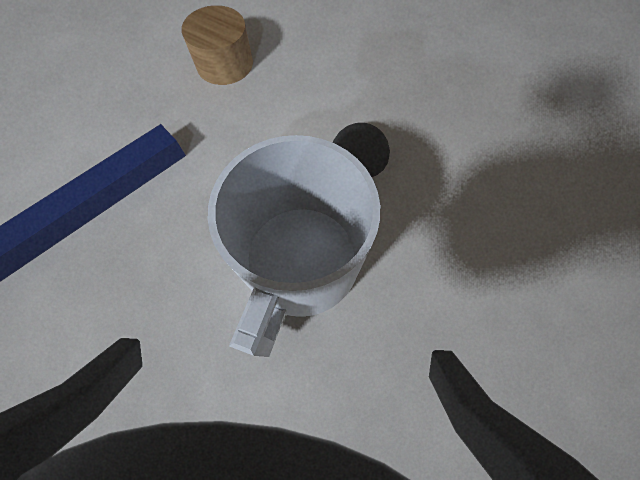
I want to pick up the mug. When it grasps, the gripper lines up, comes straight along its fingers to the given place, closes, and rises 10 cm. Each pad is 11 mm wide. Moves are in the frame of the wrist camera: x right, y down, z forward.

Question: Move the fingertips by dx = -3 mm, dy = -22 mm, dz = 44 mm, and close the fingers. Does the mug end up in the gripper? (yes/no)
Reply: no

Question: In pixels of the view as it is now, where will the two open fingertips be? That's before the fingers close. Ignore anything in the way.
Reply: [187, 271] and [390, 279]
